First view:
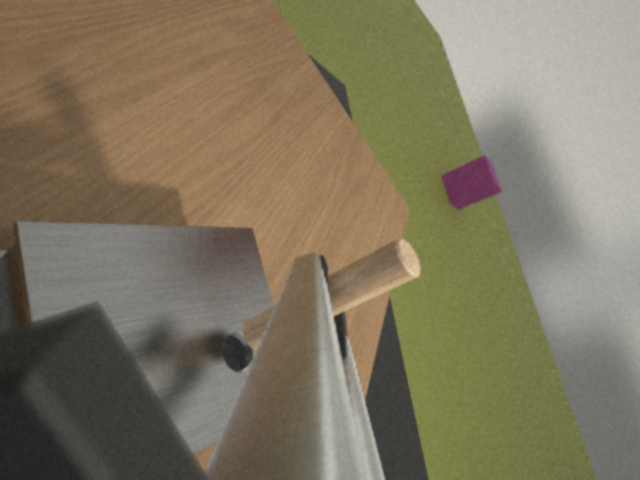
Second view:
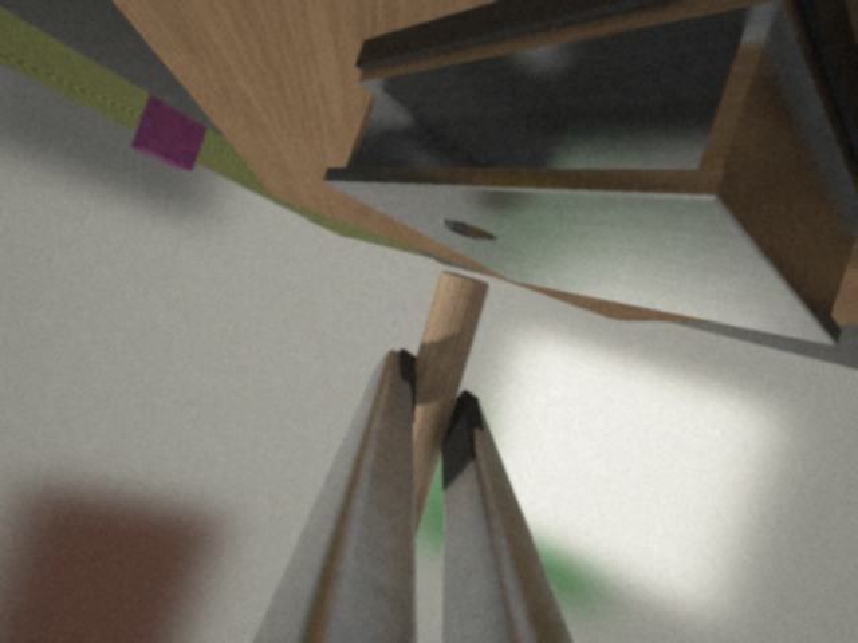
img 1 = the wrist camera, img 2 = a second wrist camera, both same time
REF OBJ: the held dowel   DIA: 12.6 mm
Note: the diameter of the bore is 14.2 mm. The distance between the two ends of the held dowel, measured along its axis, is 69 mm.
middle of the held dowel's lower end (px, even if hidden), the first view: [254, 334]
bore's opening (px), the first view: [238, 351]
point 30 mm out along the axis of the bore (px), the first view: [294, 334]
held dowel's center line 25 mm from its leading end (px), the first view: [302, 310]
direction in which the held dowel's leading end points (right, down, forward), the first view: [-0.74, 0.45, 0.50]
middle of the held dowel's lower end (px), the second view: [465, 276]
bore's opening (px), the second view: [470, 232]
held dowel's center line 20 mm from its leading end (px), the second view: [443, 353]
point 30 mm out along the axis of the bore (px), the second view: [429, 349]
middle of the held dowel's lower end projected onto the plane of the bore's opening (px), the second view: [479, 238]
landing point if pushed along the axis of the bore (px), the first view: [236, 340]
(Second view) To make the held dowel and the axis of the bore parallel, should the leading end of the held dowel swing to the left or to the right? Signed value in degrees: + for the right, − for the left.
3.0
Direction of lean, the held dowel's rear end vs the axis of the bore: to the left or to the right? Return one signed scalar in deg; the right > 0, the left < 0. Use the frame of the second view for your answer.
3.0
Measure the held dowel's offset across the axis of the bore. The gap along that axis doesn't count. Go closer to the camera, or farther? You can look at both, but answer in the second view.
Closer.
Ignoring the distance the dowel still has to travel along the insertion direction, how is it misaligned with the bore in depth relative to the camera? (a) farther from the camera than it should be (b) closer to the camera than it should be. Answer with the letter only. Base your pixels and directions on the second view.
a
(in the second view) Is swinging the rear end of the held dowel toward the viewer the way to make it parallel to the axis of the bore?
yes
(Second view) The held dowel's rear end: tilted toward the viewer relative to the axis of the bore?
no
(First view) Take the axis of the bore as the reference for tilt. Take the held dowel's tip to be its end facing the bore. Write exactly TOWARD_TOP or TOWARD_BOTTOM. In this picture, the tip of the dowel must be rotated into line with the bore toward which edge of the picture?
TOWARD_TOP
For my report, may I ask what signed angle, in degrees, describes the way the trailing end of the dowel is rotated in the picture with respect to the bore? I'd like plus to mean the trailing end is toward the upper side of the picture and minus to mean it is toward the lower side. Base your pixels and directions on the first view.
+5.9°
